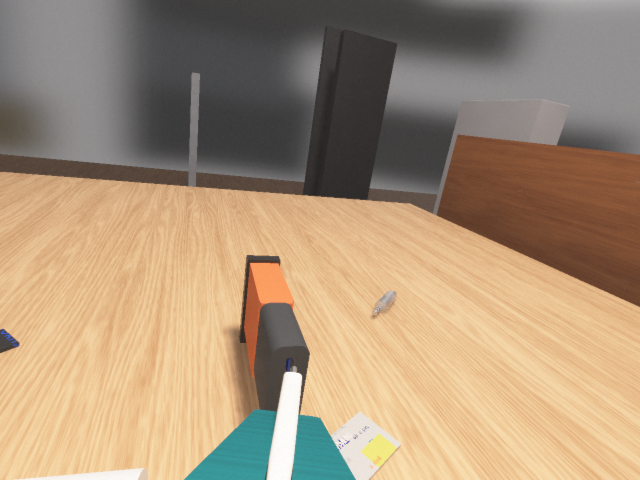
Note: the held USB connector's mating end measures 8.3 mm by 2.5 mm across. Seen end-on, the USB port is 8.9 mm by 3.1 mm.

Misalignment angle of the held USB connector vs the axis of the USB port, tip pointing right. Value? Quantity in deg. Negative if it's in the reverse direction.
16
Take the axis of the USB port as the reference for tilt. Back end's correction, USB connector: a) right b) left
a
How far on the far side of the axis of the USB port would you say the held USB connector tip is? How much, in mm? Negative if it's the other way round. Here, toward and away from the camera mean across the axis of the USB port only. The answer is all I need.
-2.2
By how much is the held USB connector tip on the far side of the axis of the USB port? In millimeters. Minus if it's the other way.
-2.2
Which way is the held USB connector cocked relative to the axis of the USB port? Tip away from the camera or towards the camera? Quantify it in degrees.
away, 7°
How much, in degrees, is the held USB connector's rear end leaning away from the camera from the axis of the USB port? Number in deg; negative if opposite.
-7
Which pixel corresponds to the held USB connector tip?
(293, 375)
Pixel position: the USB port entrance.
(289, 367)
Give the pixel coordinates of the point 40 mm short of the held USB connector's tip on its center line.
(278, 478)
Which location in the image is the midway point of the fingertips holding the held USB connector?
(286, 419)
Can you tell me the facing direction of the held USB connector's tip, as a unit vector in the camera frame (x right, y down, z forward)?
[0.02, -0.29, 0.96]
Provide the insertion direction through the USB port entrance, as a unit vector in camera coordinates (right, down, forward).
[-0.28, -0.34, 0.90]
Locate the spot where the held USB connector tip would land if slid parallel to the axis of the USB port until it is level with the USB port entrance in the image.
(289, 362)
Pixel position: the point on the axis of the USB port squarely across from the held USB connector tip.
(293, 380)
